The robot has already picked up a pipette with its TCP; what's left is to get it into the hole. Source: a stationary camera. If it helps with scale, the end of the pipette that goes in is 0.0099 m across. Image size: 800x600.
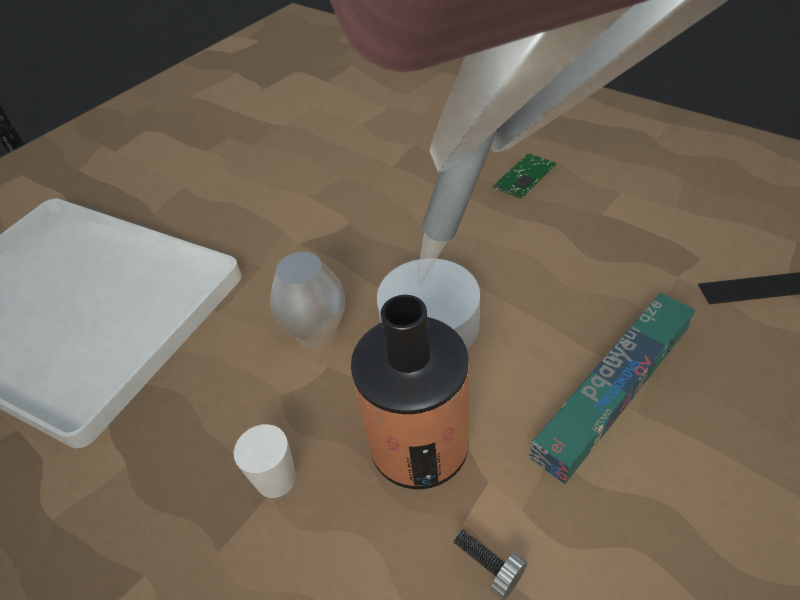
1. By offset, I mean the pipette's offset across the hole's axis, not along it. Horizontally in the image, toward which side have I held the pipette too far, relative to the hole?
The right.
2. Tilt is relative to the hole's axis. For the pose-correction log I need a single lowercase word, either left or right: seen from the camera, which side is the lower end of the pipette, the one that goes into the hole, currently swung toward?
left
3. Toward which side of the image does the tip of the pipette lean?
Left
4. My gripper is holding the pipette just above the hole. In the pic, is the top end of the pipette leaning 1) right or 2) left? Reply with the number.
1
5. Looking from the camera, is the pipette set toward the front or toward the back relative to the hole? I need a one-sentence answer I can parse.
It is set toward the back.
